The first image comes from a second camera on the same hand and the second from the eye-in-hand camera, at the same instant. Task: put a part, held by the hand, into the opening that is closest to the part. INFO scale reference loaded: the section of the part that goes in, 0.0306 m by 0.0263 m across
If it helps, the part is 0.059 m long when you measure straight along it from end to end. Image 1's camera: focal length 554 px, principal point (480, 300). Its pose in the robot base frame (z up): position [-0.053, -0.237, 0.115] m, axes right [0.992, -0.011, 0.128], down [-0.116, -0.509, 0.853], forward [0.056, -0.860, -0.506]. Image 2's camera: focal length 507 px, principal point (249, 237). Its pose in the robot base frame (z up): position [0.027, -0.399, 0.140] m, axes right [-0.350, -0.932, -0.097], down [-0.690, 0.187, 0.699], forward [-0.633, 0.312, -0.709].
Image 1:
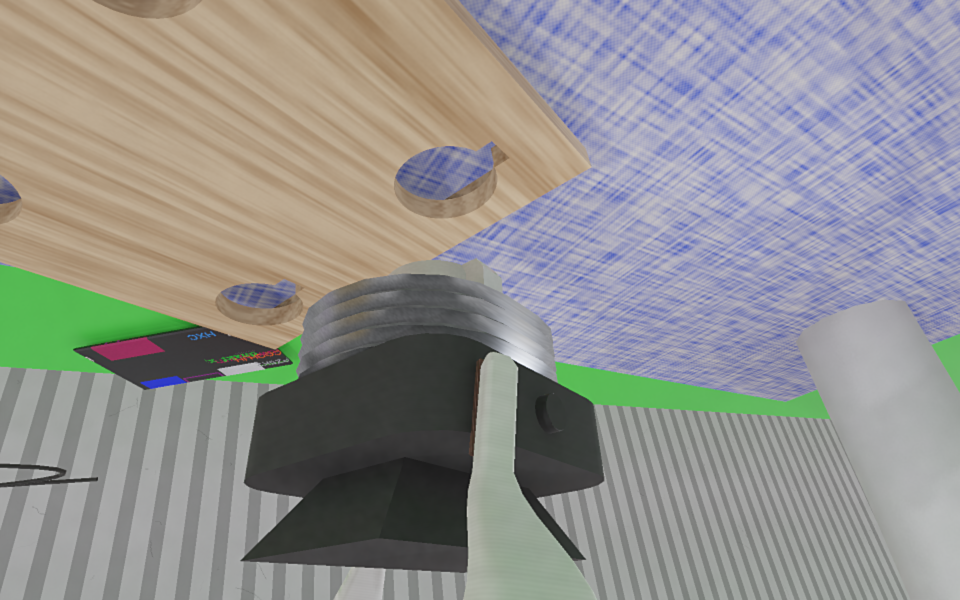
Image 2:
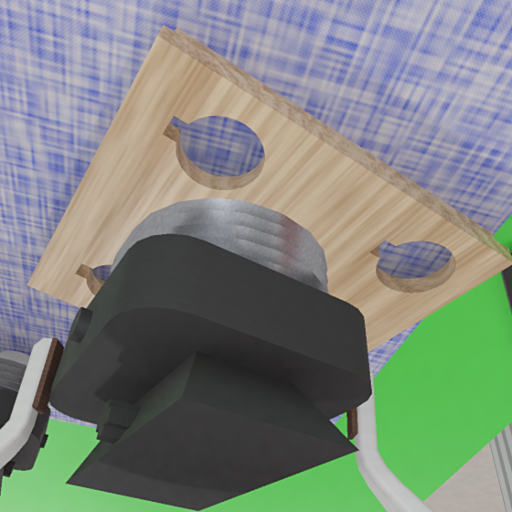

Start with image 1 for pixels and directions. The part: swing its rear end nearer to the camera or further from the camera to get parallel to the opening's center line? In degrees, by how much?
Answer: 0°
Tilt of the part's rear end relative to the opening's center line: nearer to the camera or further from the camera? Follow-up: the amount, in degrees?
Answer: 0°
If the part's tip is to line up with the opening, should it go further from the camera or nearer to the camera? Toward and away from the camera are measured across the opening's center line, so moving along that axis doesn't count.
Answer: Nearer
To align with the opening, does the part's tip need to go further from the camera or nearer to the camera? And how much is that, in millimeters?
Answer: Nearer, 2 mm
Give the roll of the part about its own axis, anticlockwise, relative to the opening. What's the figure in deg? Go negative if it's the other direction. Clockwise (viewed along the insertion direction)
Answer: 1
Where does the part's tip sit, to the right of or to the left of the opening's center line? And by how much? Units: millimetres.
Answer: Left, 6 mm
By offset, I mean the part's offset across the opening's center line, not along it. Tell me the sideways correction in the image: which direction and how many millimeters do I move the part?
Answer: Right, 6 mm
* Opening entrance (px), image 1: (446, 185)
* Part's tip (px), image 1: (433, 287)
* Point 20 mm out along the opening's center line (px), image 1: (454, 246)
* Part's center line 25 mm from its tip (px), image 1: (433, 385)
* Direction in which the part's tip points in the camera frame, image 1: [-0.04, -0.86, 0.50]
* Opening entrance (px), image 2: (220, 155)
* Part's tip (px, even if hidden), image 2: (221, 236)
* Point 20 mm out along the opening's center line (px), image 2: (210, 197)
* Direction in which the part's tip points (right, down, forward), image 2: [0.06, -0.76, 0.65]
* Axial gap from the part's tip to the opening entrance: 30 mm
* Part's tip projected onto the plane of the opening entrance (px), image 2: (234, 169)
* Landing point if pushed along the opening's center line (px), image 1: (423, 193)
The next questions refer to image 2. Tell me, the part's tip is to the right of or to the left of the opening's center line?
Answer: Right
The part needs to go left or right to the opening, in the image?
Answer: Left
